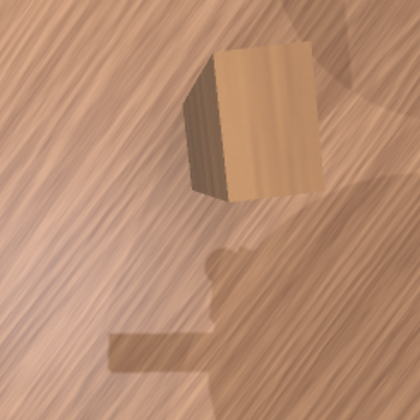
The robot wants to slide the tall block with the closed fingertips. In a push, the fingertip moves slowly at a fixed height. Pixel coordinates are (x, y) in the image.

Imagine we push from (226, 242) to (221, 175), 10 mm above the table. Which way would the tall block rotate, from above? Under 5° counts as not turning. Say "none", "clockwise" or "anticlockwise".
none
